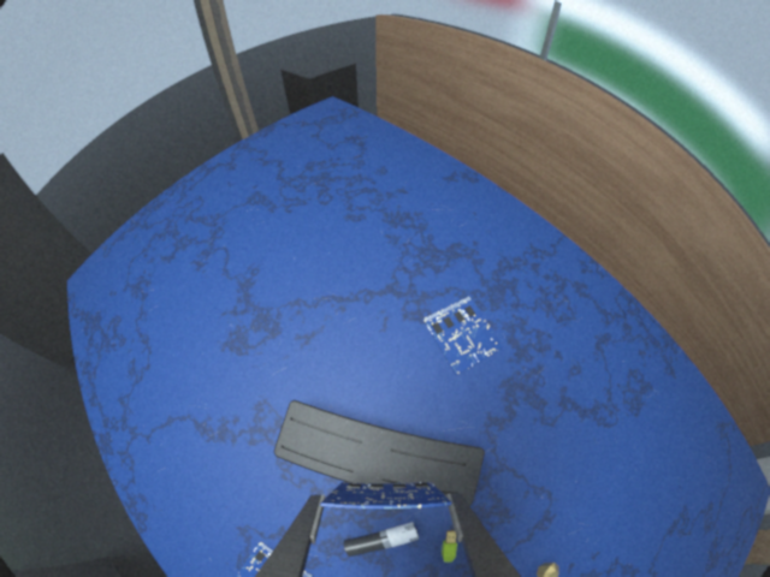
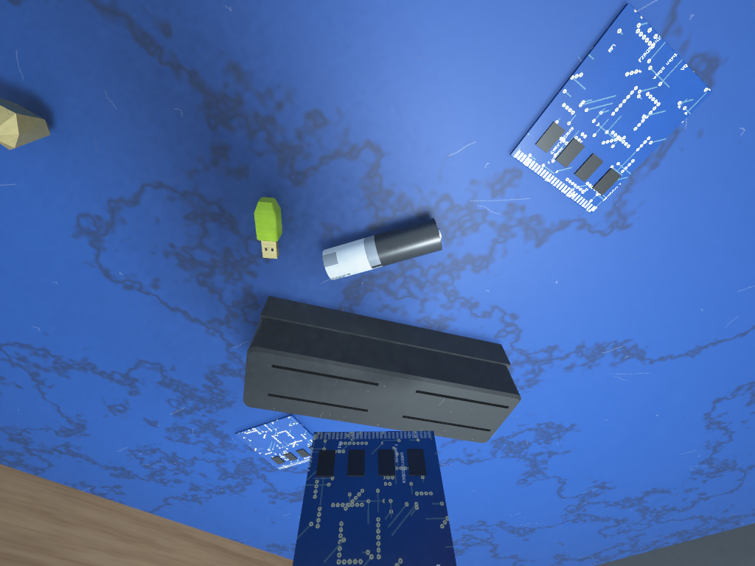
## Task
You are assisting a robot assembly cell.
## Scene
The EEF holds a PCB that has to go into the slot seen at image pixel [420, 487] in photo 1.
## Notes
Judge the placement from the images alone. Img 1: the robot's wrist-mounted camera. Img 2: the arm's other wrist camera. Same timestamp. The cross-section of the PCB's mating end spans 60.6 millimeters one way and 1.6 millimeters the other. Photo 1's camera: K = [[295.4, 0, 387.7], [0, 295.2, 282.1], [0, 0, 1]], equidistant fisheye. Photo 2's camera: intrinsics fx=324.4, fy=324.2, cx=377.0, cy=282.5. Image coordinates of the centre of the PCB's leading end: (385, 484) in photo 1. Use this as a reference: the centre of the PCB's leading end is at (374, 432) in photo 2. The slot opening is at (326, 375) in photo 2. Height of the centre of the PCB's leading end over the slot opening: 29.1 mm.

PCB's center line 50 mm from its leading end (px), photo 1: (386, 499)
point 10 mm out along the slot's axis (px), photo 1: (422, 490)
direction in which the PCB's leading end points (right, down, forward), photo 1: [-0.01, 0.49, 0.87]
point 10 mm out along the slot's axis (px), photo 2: (324, 390)
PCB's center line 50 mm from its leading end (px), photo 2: (374, 554)
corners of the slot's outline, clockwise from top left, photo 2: (272, 364), (378, 383), (377, 385), (272, 367)
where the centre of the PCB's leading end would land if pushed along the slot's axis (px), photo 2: (373, 385)
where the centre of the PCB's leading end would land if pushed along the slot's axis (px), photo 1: (385, 478)
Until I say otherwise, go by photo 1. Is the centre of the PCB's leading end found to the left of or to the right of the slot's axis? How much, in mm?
left, 26.8 mm
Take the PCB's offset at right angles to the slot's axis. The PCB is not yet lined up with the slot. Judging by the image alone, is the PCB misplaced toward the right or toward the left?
Toward the left
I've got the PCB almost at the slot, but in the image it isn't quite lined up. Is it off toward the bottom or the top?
top
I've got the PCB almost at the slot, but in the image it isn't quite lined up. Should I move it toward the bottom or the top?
bottom
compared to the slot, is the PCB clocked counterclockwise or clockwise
counterclockwise
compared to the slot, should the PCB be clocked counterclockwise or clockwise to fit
clockwise
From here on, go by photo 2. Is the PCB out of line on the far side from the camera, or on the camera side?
On the far side from the camera, 6.6 mm.
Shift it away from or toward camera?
Toward
